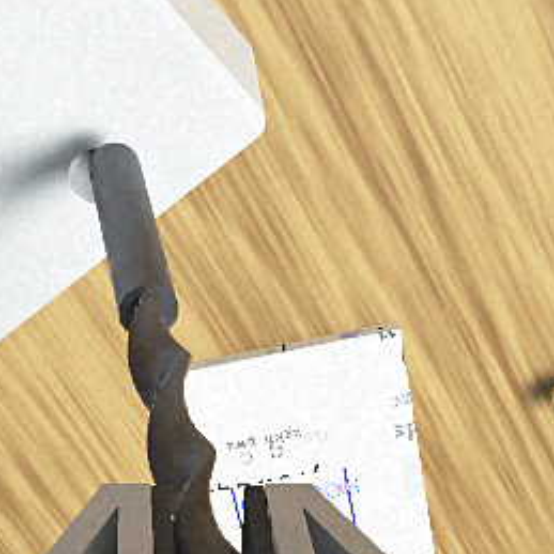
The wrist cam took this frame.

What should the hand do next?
Tilt the grasped drill bit's rear end 6° to the left, pivoting on its leading end. Move the grasped drill bit 2 mm to the left and 6 mm further from the camera. Then slide it straight in.
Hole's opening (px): (97, 176)
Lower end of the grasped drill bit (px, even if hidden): (113, 164)
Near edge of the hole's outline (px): (98, 148)
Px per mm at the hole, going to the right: 6.6
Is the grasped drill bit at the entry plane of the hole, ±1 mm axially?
No
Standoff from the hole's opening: 8 mm
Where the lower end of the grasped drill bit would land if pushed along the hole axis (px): (114, 142)
